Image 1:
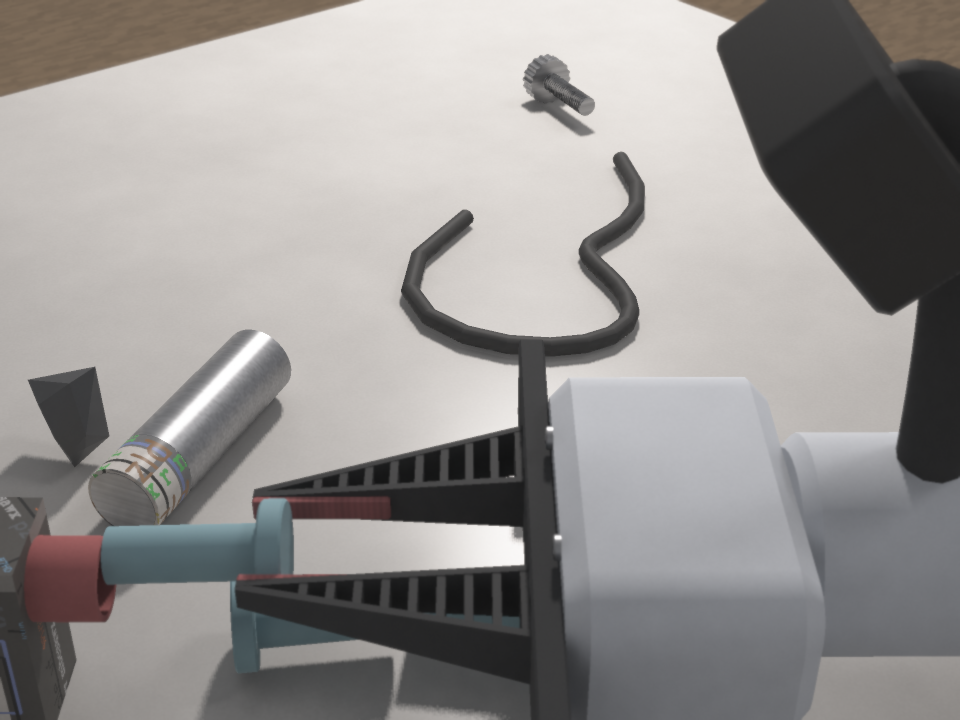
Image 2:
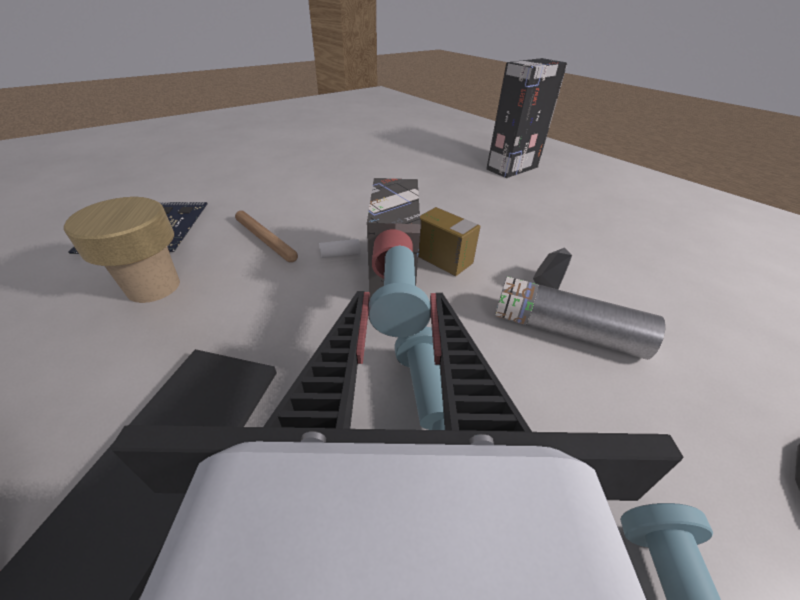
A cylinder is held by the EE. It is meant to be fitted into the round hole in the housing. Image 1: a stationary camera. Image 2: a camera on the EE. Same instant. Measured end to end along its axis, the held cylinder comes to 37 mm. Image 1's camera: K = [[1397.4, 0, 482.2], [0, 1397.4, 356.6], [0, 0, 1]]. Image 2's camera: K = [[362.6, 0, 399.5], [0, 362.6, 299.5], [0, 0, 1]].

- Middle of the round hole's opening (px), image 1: (106, 579)
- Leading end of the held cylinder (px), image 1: (108, 555)
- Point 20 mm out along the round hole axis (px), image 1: (202, 579)
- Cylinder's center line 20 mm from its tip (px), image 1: (204, 553)
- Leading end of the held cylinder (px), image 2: (399, 257)
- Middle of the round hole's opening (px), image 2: (392, 264)
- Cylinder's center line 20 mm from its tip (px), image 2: (399, 286)
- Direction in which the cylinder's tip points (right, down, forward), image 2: [0.00, -0.63, 0.77]
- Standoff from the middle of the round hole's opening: 0.4 mm
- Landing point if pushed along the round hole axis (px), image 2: (399, 257)
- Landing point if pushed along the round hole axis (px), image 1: (107, 555)

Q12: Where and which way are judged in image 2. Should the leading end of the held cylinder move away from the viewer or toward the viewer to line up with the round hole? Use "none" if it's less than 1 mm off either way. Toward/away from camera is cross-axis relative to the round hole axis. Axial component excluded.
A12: Away

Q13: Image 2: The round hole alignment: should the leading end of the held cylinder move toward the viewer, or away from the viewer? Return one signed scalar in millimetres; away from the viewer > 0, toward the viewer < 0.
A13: 3.8

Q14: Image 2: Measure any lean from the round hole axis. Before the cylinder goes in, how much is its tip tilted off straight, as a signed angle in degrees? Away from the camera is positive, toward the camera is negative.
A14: +2°

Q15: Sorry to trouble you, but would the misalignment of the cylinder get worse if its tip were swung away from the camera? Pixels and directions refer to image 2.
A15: Yes
